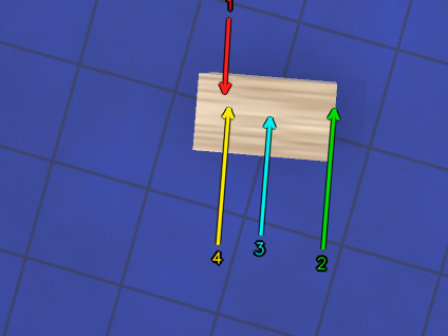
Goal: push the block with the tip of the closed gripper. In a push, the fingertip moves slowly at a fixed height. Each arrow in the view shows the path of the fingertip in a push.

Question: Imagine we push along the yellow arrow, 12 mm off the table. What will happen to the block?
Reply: It slides, and turns clockwise by about 35° (seen from above).
